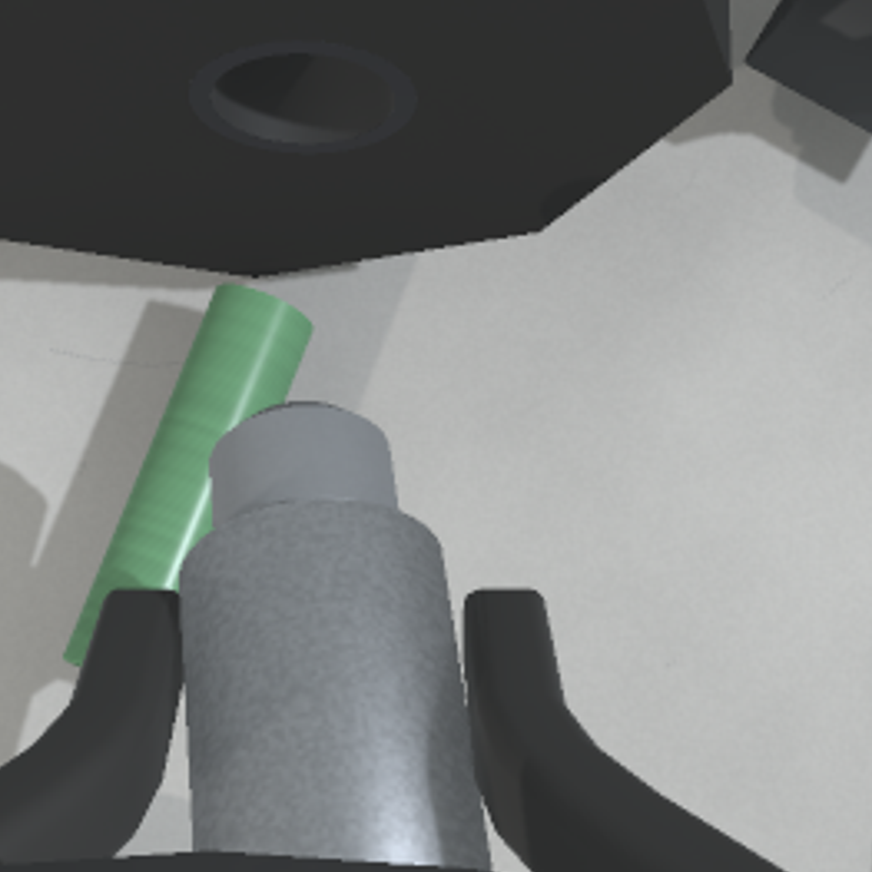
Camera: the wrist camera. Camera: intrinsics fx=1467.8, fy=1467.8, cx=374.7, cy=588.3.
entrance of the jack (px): (303, 101)
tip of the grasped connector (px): (297, 439)
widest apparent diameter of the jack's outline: 183 px
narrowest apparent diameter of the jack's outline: 90 px
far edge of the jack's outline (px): (302, 143)
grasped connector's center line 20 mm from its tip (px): (318, 635)
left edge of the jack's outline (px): (211, 98)
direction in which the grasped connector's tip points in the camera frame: [-0.11, -0.86, 0.50]
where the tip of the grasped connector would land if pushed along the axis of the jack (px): (300, 129)
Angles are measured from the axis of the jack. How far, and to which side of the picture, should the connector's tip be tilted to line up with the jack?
5° to the right
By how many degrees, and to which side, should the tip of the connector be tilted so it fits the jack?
5° to the right
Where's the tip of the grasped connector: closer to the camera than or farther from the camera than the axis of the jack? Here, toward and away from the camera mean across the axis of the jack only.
farther
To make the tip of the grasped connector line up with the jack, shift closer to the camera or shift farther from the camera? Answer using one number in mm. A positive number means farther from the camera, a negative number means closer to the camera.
-5.3
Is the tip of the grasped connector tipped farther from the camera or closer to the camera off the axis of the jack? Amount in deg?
21° farther
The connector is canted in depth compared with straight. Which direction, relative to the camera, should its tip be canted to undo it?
Toward the camera
